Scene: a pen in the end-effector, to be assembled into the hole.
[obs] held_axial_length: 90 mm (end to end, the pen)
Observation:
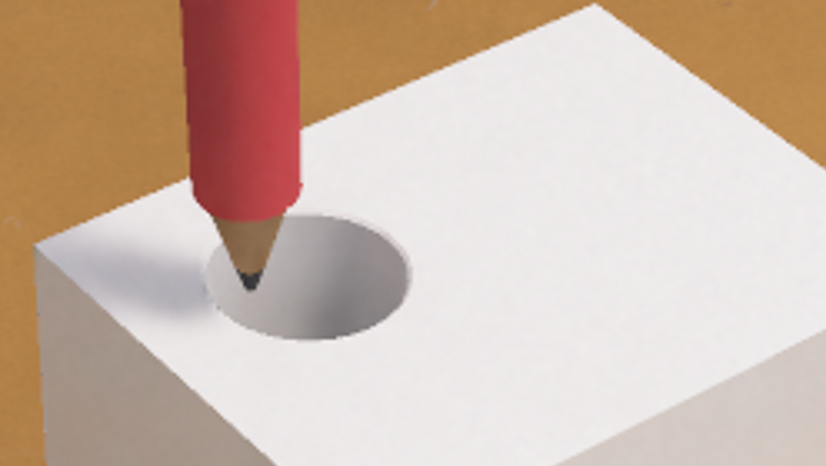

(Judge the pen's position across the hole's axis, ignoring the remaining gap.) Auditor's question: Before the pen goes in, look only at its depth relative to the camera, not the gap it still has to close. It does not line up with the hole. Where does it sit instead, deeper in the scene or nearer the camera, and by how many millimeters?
Nearer the camera, 4.6 mm

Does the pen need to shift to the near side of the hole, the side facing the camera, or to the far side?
far

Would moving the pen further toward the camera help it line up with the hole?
No

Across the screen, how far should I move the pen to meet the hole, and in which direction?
4.5 mm to the right

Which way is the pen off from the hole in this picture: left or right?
left

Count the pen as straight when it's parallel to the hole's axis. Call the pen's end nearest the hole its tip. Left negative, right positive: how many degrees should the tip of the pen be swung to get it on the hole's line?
-1.7°

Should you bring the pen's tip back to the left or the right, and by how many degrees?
The left, 1.7°

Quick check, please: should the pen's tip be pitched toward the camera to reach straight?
Yes

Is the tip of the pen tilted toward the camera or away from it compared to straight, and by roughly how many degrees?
Away from the camera, 3.3°

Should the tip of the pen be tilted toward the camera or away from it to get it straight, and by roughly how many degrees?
Toward the camera, 3.3°
